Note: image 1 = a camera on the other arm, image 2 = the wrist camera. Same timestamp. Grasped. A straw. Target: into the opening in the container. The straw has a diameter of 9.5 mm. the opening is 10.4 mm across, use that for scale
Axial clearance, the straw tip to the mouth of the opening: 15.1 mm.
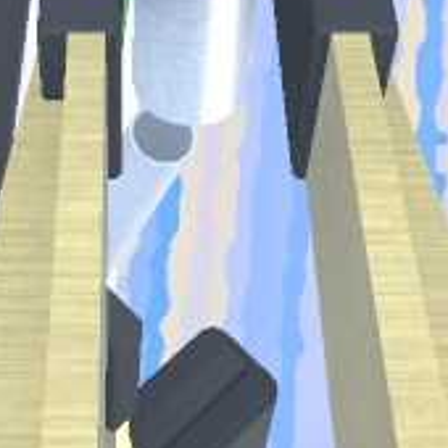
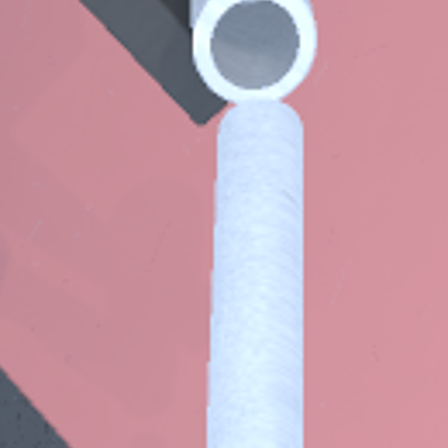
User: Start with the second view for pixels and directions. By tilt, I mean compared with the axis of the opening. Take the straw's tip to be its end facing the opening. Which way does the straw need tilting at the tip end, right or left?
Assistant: Left
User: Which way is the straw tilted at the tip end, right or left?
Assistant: Right
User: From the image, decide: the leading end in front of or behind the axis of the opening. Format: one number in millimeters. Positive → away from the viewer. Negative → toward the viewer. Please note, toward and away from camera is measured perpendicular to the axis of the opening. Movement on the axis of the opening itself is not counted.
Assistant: +4.4
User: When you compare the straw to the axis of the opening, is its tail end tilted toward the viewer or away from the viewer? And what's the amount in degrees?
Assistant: away, 17°
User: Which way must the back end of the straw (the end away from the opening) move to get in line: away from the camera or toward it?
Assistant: Toward it
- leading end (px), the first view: (162, 133)
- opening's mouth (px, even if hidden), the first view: (189, 81)
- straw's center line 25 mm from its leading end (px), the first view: (119, 205)
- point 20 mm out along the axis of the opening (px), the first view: (183, 176)
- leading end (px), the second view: (260, 133)
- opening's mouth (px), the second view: (254, 44)
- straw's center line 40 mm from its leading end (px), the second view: (255, 407)
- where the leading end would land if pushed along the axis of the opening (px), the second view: (255, 83)
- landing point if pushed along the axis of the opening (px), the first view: (165, 60)
